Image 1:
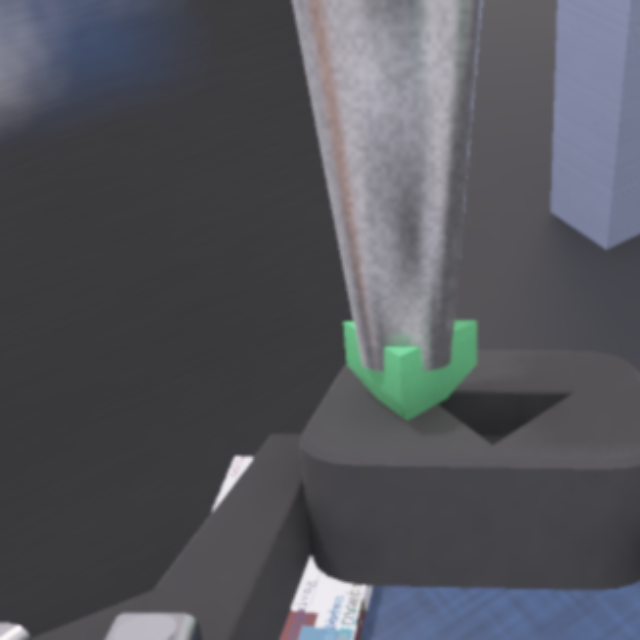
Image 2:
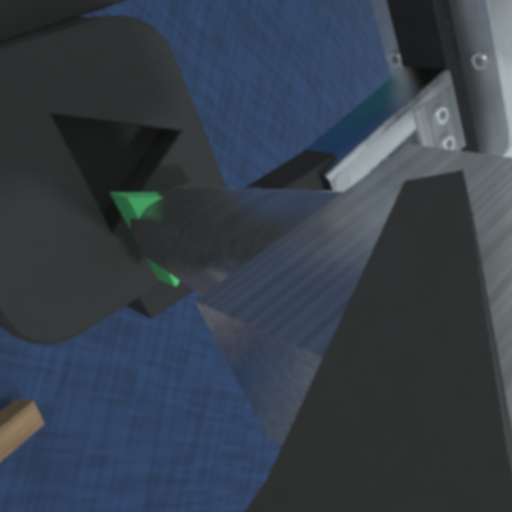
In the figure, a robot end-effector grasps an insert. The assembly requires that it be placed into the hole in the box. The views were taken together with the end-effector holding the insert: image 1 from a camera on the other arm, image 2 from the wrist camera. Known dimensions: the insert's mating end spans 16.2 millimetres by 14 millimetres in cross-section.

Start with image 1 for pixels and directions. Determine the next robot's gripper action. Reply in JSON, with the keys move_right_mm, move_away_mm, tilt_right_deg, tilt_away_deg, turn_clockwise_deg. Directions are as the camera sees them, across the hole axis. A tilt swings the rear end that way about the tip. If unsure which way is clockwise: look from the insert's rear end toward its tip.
{"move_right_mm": 10.4, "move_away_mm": -0.6, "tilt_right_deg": 0, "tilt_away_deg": 0, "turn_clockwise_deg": 2}
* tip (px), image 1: [410, 405]
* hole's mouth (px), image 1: [495, 407]
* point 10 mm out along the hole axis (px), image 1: [495, 327]
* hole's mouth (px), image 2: [118, 160]
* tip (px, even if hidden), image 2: [148, 217]
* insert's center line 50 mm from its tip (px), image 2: [368, 289]
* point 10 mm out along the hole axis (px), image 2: [152, 167]
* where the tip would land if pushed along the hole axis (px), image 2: [148, 217]
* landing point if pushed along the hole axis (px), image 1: [410, 406]
